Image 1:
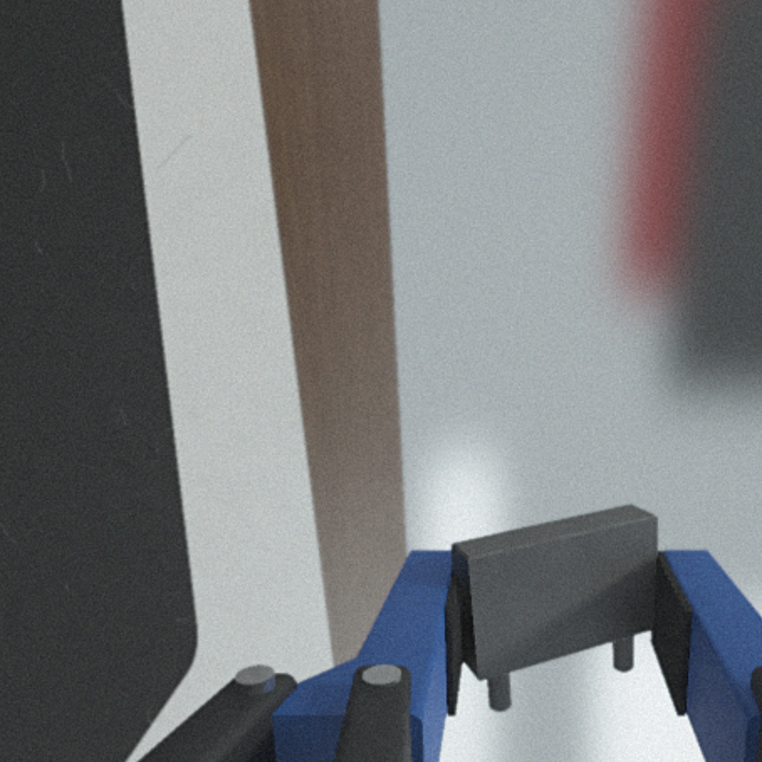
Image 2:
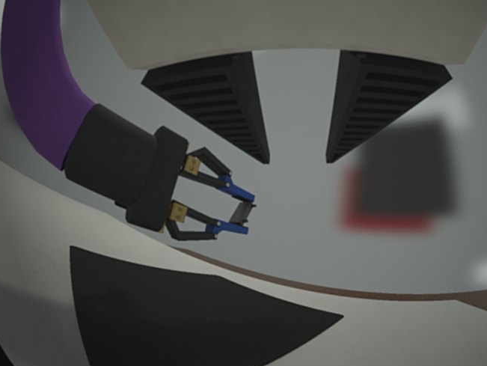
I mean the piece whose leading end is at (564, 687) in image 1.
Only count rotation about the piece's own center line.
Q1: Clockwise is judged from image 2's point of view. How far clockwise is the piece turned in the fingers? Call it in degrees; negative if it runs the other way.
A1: 25
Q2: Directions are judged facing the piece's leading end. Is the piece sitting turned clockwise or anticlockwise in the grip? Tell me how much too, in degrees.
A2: 25 deg clockwise
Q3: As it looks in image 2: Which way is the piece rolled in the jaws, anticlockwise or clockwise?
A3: clockwise
